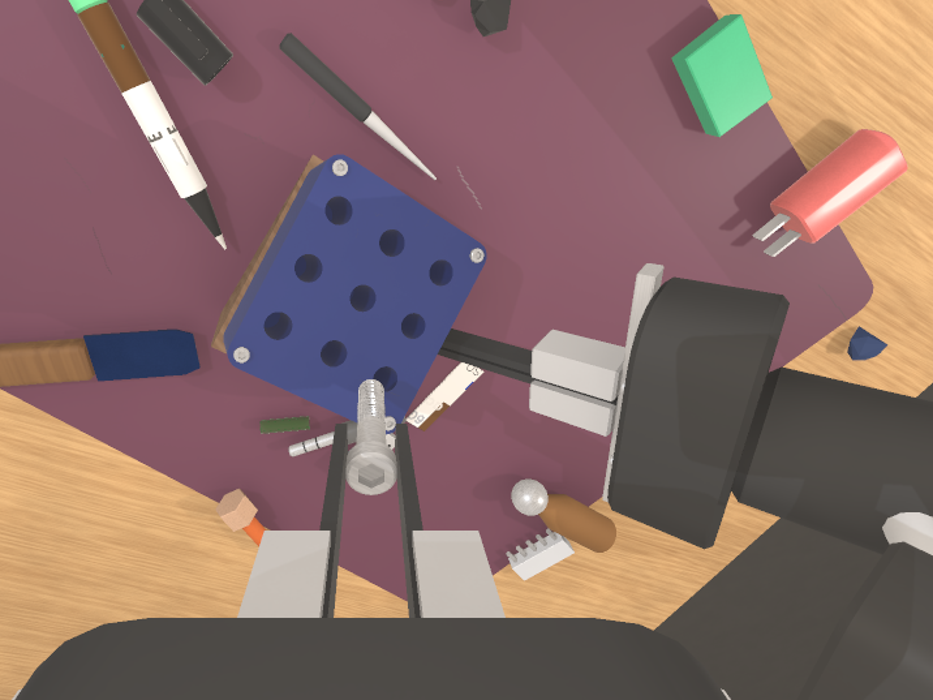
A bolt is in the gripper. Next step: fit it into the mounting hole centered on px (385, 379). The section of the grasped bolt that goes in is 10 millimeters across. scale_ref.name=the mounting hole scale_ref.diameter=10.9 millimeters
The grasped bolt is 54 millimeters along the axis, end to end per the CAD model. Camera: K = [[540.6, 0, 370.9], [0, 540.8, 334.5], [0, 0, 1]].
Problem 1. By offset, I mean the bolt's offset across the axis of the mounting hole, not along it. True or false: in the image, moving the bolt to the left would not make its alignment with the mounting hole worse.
False
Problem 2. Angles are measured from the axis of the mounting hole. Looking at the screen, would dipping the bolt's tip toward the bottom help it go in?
Yes
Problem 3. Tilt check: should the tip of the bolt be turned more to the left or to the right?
left
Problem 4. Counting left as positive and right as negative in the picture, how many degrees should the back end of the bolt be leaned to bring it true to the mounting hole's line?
-17.3°
